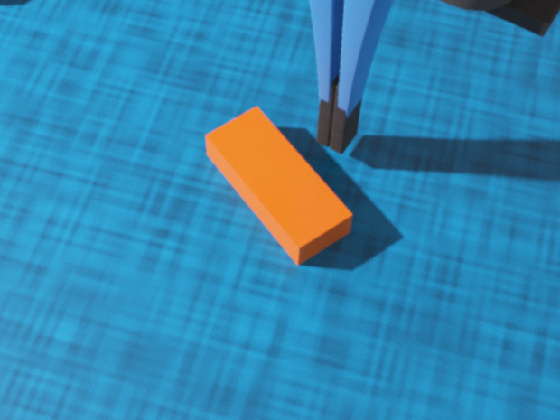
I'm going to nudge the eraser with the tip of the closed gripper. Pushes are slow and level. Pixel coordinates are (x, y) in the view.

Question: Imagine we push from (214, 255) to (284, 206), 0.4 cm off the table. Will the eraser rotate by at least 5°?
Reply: Yes.
